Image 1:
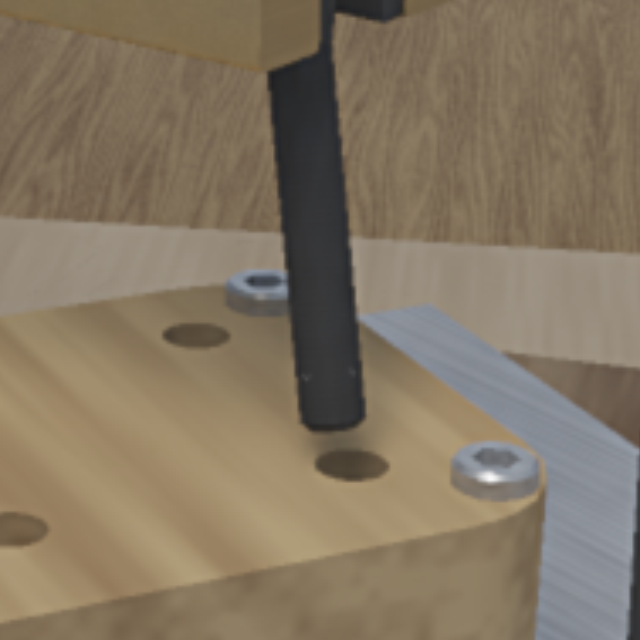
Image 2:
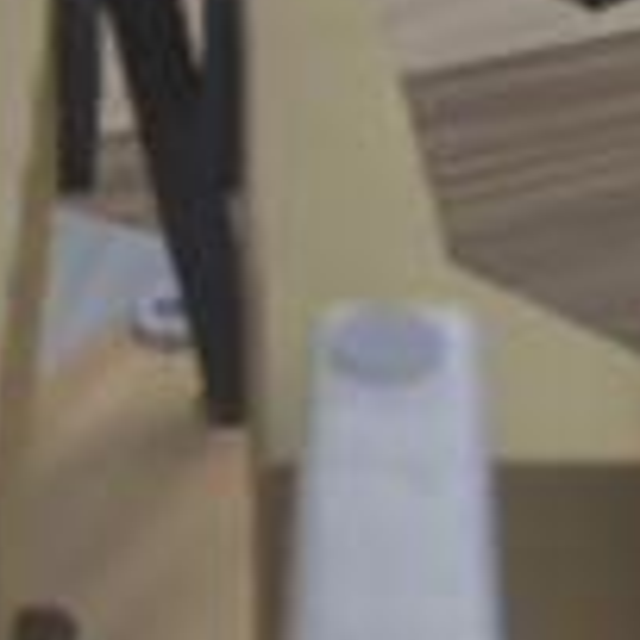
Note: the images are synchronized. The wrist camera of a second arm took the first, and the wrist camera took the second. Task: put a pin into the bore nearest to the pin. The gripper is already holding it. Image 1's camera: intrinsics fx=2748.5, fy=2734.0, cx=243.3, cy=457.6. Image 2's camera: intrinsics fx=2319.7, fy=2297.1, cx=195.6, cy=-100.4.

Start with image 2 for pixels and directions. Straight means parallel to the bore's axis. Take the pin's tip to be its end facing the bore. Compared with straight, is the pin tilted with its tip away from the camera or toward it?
It's tilted with its tip away from the camera.
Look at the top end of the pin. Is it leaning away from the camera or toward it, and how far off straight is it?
Toward the camera, 16 degrees
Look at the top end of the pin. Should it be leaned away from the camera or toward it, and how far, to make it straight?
Away from the camera, 16 degrees
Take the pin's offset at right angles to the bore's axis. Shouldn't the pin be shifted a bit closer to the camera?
No
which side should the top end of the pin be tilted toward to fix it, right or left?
right
